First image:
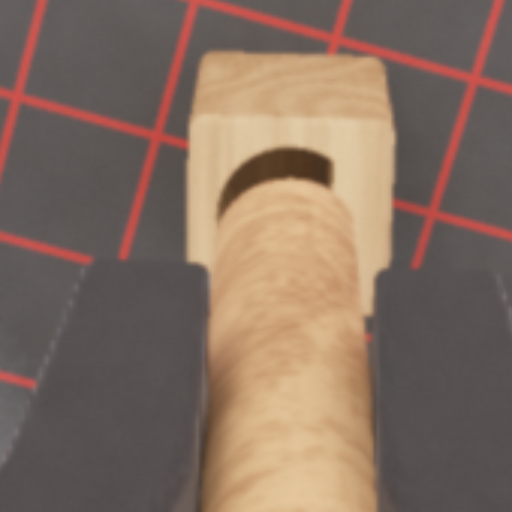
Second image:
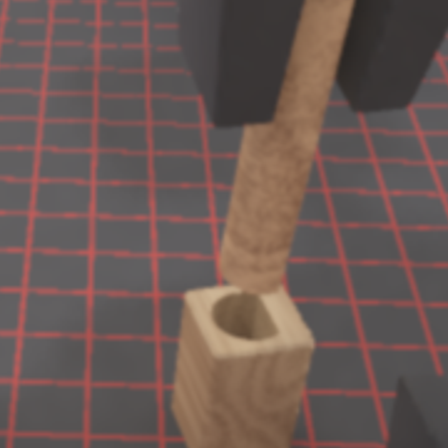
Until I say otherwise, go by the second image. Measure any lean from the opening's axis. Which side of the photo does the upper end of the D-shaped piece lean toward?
The right.
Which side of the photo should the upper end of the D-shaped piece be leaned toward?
The left.
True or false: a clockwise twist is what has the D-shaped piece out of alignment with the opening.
True
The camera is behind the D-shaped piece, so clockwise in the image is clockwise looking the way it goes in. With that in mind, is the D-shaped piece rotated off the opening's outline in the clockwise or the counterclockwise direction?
It's rotated off in the clockwise direction.
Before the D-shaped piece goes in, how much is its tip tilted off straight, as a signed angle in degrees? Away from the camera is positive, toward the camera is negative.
+3°
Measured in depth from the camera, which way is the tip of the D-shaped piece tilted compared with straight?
Away from the camera
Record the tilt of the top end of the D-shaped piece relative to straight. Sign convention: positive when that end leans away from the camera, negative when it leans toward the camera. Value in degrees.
-3°
